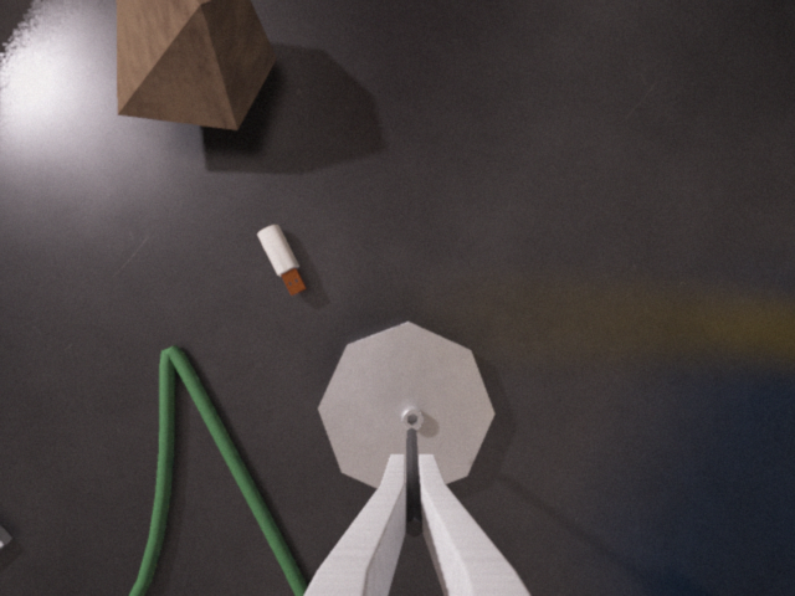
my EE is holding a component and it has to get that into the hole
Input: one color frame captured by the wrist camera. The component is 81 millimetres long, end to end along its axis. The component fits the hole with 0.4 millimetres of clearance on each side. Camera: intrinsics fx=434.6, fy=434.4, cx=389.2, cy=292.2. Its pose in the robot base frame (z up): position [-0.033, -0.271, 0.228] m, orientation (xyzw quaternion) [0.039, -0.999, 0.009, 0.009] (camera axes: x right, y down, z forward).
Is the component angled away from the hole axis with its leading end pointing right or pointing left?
Right

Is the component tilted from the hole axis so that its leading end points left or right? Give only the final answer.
Right

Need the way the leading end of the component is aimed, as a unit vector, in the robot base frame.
[-0.06, -0.01, -1.00]

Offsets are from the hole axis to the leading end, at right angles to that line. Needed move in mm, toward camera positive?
1 mm

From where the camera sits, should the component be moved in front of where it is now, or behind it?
in front

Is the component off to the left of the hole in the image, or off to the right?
It's off to the left.

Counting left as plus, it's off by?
2 mm

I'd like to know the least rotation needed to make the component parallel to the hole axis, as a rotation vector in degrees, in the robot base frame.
[0, -3, 0]
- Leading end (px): [411, 433]
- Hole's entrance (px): [412, 419]
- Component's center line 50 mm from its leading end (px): [412, 479]
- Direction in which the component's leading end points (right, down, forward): [0.04, 0.02, 1.00]
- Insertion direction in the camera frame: [-0.02, 0.02, 1.00]
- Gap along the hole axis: 16 mm
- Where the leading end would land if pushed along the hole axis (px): [409, 422]
